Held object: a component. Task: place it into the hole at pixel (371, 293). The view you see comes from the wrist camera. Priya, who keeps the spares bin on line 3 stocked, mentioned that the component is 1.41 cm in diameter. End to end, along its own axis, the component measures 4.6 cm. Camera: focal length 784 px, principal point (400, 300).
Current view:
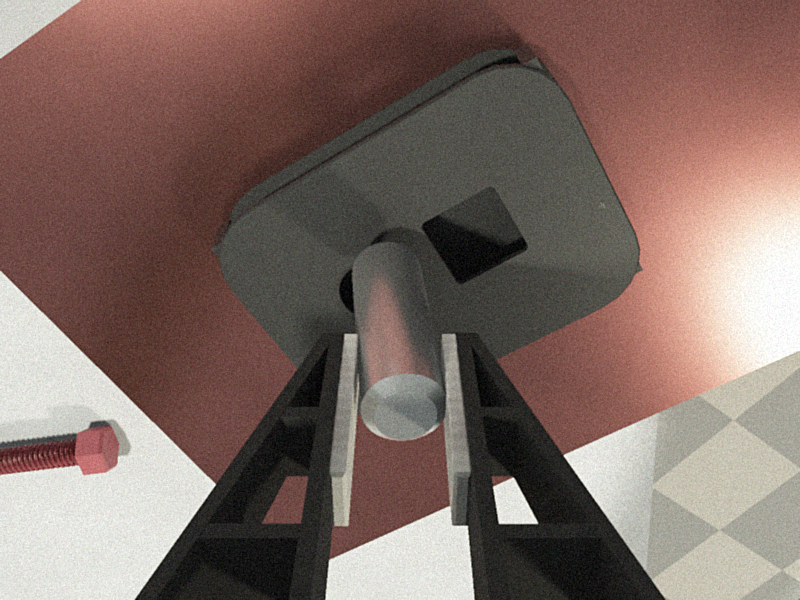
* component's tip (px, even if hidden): (385, 267)
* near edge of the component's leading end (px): (385, 245)
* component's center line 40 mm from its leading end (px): (402, 392)
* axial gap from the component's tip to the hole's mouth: 7 mm
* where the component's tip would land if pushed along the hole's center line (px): (385, 251)
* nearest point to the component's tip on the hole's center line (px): (371, 309)

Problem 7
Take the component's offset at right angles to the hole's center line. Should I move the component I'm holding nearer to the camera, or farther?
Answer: I should move it farther.

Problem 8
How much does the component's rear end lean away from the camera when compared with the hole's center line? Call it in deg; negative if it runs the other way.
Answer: 2

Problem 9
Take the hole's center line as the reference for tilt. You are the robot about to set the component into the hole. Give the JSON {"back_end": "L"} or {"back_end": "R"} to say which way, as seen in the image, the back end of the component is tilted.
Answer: {"back_end": "R"}
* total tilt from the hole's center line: 4°
